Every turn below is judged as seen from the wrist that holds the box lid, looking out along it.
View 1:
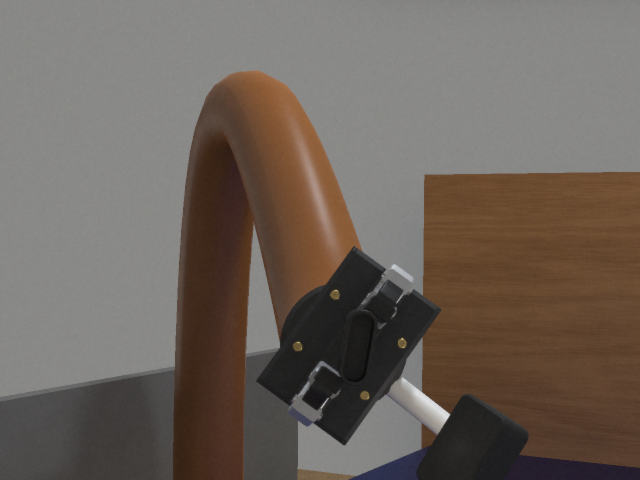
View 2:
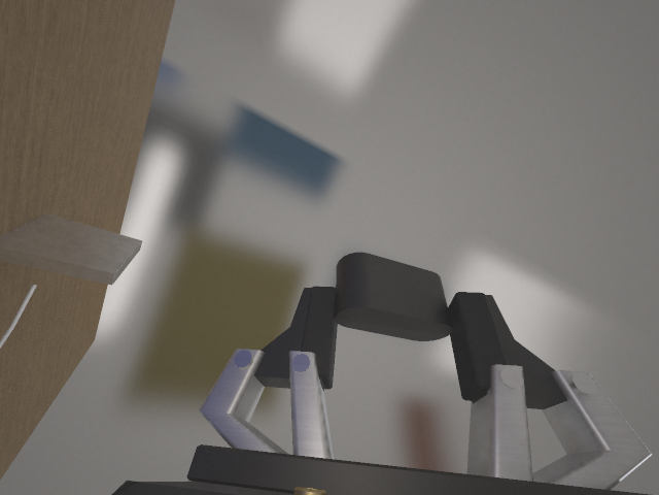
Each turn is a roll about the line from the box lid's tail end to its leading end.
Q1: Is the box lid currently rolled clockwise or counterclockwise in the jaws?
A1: clockwise
